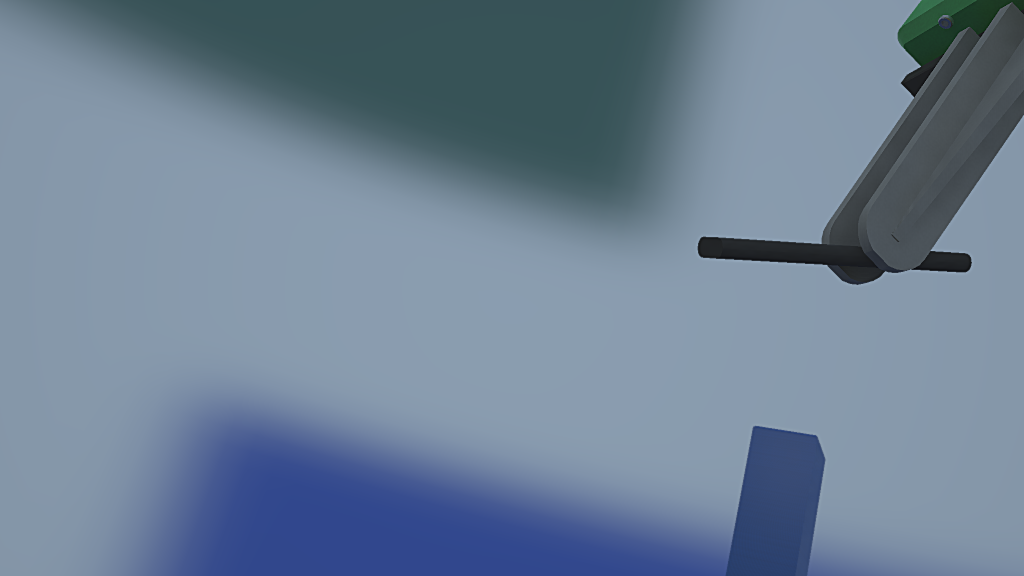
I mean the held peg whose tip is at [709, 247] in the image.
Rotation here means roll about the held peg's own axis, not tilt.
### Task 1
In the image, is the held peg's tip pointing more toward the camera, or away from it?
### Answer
toward
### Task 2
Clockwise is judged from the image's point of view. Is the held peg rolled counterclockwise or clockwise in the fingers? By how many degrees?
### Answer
15.1° clockwise
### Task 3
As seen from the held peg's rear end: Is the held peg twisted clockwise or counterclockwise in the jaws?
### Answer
counterclockwise
